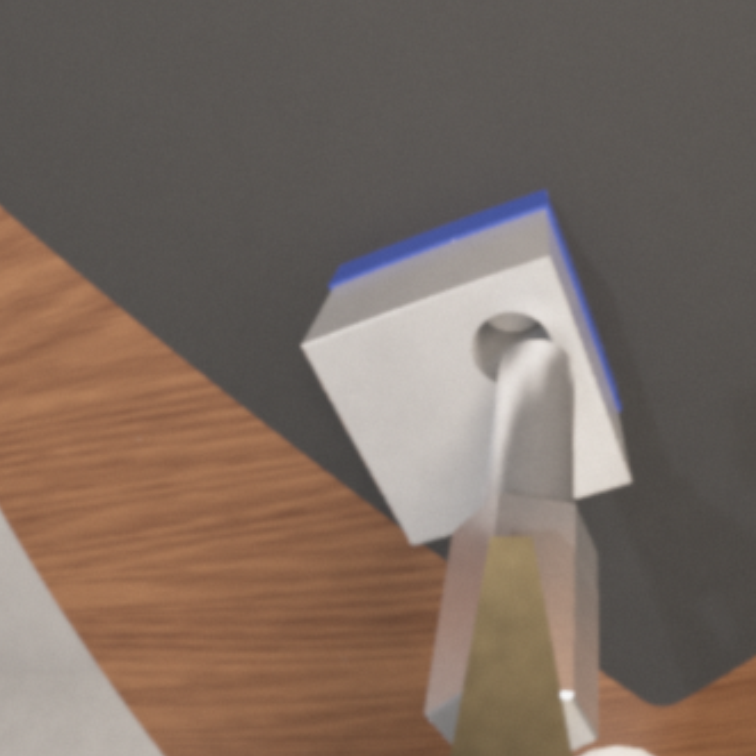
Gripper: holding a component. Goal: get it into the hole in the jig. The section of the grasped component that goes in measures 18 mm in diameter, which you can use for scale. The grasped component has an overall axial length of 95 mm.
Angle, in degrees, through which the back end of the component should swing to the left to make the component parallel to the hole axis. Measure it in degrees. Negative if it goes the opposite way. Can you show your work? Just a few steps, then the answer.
Tip at (537, 369)
50 mm back along its center line: (527, 520)
If it were straight, that would be at (541, 494)
The difference has a component of 14.3 px to the left
At about 5.33 px/mm, that's 14.3 / 5.33 = 2.7 mm
Its back end leans asin(2.7 / 50) = 3° that way, so its tip points to the right
=> -3
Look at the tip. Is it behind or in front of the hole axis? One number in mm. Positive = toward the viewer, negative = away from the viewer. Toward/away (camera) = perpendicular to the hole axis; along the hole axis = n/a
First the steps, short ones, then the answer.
Tip at (537, 369), hole at (512, 349)
Gap along the axis ≈ 3.2 mm
Pushed straight in, it lands at (537, 363)
Its miss has a component of 14.6 px away from the viewer
Scale that way ≈ 3.72 px/mm
Offset = 14.6 / 3.72 = 3.9 mm
=> -3.9
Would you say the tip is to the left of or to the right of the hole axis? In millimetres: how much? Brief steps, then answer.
Tip at (537, 369), hole at (512, 349)
Gap along the axis ≈ 3.2 mm
Pushed straight in, it lands at (537, 363)
Its miss has a component of 24.9 px to the right
Scale that way ≈ 4.16 px/mm
Offset = 24.9 / 4.16 = 6.0 mm
=> right, 6.0 mm
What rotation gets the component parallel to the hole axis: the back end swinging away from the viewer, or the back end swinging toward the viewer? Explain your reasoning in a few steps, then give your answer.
Tip at (537, 369)
50 mm back along its center line: (527, 520)
If it were straight, that would be at (541, 494)
The difference has a component of 26.7 px away from the viewer
At about 4.24 px/mm, that's 26.7 / 4.24 = 6.3 mm
Its back end leans asin(6.3 / 50) = 7° that way, so its tip points toward the viewer
=> toward
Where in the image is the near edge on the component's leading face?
(537, 341)
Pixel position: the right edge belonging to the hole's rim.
(553, 349)
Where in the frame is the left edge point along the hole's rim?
(471, 349)
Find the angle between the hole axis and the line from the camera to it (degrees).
26 degrees
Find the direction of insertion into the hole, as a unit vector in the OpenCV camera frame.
[0.01, -0.55, 0.84]
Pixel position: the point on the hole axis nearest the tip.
(512, 355)
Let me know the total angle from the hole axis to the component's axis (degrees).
8 degrees
